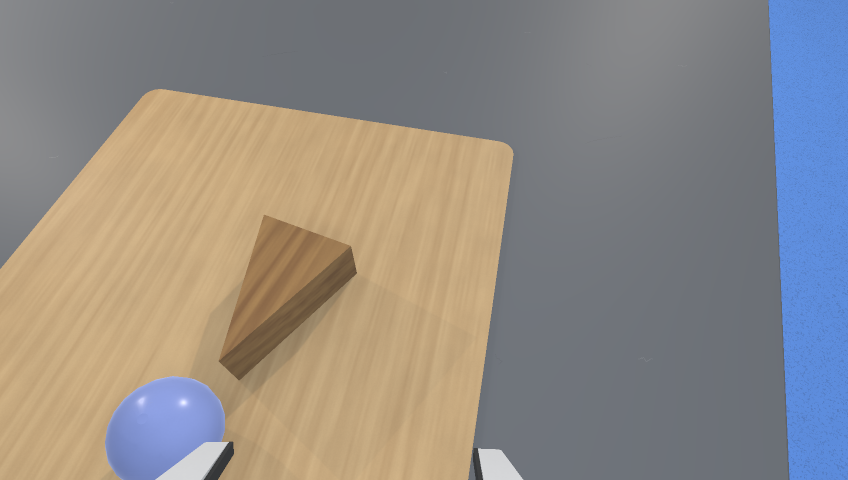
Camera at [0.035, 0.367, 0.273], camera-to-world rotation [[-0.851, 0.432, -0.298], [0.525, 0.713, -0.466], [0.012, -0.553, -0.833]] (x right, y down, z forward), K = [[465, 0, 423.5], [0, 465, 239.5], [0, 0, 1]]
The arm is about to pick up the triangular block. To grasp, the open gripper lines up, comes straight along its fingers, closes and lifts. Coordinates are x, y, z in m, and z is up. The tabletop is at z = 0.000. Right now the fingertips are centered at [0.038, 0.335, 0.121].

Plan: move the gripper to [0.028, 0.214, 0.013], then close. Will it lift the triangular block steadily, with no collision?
Yes

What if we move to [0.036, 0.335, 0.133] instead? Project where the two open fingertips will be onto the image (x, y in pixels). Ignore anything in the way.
[230, 434] and [485, 440]

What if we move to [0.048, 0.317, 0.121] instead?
[184, 409] and [413, 415]

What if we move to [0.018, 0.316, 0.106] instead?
[286, 374] and [486, 379]

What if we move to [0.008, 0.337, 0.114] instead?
[331, 402] and [548, 407]

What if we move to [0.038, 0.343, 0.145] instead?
[212, 459] and [500, 466]

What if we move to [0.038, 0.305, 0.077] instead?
[244, 398] and [419, 403]

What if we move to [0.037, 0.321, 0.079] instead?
[260, 430] and [444, 434]
